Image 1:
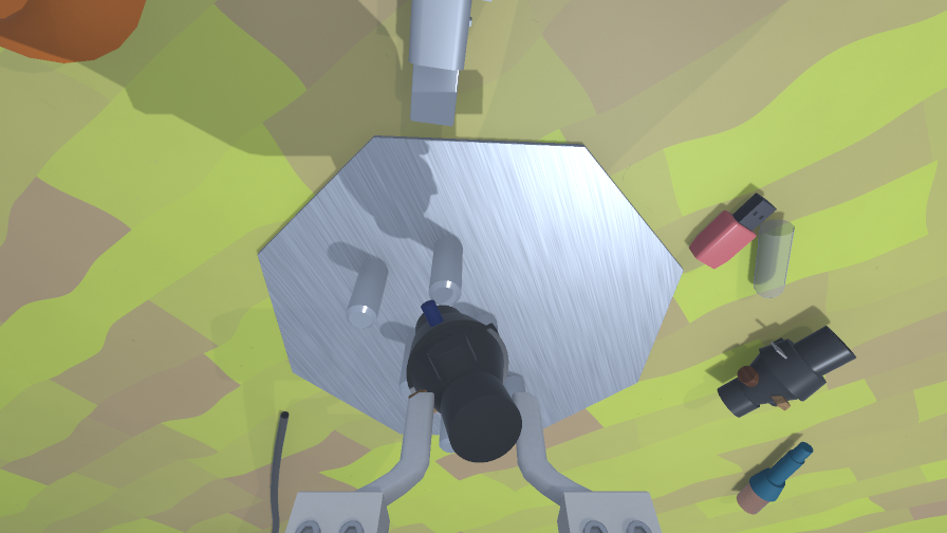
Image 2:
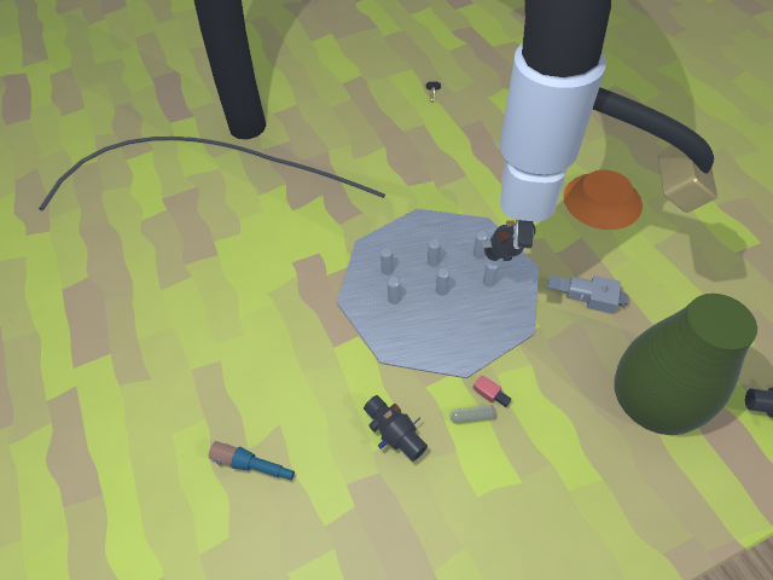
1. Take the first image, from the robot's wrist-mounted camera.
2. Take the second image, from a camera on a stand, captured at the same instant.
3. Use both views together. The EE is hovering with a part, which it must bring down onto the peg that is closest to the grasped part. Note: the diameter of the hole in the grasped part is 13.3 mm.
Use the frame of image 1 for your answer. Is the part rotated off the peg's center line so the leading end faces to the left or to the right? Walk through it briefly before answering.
Leading end at (440, 329)
50 mm back along its center line: (475, 406)
If it were straight, that would be at (429, 466)
The difference has a component of 40.0 px to the right
At about 3.97 px/mm, that's 40.0 / 3.97 = 10.1 mm
Its tail end leans asin(10.1 / 50) = 12° that way, so its leading end points to the left
Answer: Left

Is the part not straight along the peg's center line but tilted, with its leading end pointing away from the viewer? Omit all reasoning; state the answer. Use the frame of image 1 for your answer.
Yes

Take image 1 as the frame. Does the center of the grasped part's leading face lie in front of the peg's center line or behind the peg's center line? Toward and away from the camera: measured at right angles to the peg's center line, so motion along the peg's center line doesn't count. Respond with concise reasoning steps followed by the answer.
Image 1: leading end at (440, 329), peg at (444, 296)
Image 2: leading end at (493, 251), peg at (492, 262)
Let g be the gap along the axis, d the offset away from image 1's camera, and s the offset to the right in image 1
s ≈ -0.5 mm
In image 1 it looks 11.5 mm out along the axis: 0.65 g + 0.76 d = 11.5
In image 2 it looks -1.6 mm across the axis (right is positive): -1.0 d = -1.6
Solving: g = 15.8 mm, d = 1.6 mm
Answer: Behind

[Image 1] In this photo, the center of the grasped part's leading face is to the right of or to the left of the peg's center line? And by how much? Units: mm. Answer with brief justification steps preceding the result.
Leading end at (440, 329), peg at (444, 296)
Gap along the axis ≈ 15.7 mm
Pushed straight on, it lands at (443, 299)
Its miss has a component of 1.2 px to the left
Scale that way ≈ 2.68 px/mm
Offset = 1.2 / 2.68 = 0.4 mm
Answer: Left, 0.4 mm

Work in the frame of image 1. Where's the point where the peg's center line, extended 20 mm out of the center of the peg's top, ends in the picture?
(441, 335)

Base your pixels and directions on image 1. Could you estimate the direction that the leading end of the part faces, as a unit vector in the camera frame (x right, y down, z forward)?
[-0.24, -0.25, 0.94]

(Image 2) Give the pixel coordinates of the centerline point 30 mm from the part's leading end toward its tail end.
(509, 240)

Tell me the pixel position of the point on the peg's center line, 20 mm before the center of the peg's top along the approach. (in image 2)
(495, 249)

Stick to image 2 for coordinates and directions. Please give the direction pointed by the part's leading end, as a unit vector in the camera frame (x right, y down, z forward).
[-0.28, 0.27, 0.92]

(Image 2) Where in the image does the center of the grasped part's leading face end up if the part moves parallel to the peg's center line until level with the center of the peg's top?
(491, 261)

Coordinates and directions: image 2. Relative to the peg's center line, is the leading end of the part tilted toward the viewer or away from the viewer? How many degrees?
Away, 13 degrees

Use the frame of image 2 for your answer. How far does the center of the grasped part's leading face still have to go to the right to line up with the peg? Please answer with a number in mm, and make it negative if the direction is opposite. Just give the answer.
+1.6

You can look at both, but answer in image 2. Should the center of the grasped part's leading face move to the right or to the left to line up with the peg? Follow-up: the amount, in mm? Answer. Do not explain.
Right, 1.6 mm
